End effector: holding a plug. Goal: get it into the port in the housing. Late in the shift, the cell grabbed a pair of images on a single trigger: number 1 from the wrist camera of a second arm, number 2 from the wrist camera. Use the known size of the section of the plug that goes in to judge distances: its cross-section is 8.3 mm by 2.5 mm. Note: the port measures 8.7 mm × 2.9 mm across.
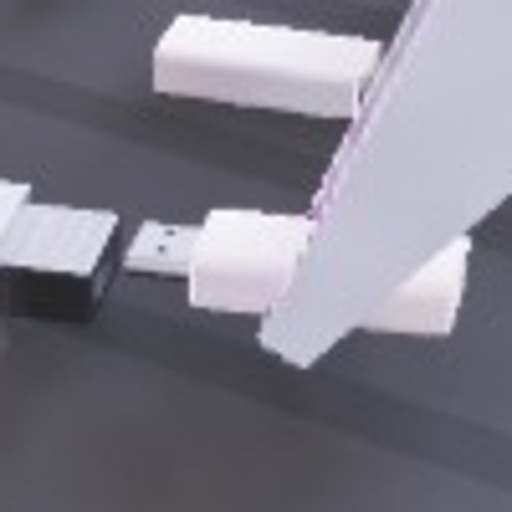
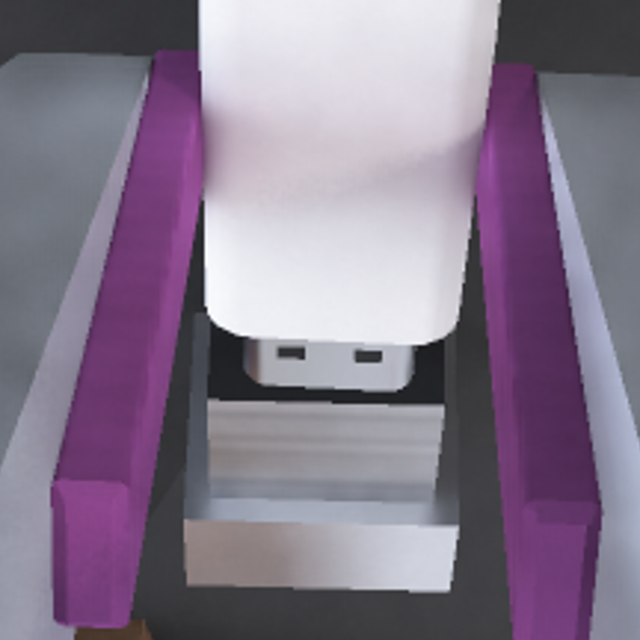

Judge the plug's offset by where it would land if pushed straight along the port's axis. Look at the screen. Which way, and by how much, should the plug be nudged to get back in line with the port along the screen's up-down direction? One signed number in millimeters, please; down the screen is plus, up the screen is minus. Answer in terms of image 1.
+3 mm

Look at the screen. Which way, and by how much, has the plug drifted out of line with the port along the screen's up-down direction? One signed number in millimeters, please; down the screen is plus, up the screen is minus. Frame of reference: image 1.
-3 mm

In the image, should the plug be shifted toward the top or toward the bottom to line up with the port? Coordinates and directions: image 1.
Toward the bottom

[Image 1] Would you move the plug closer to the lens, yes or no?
No
